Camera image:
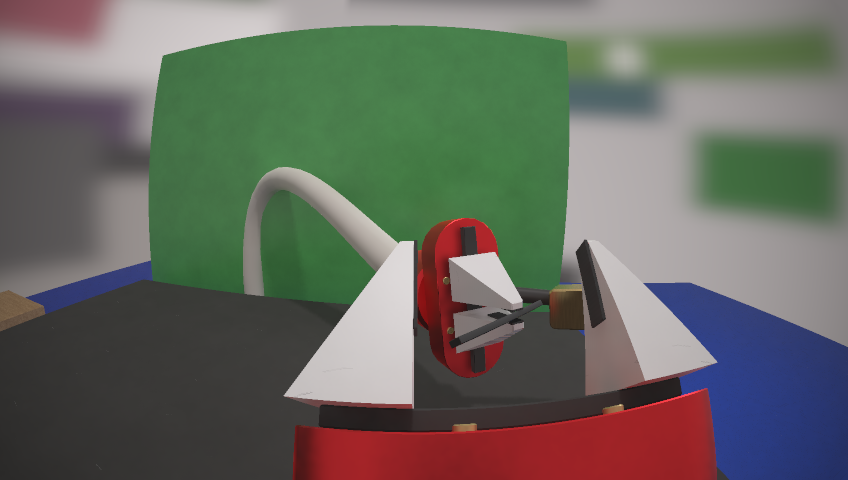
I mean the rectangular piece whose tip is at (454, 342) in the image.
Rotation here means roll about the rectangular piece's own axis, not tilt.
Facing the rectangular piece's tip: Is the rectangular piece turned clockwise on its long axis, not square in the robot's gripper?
no
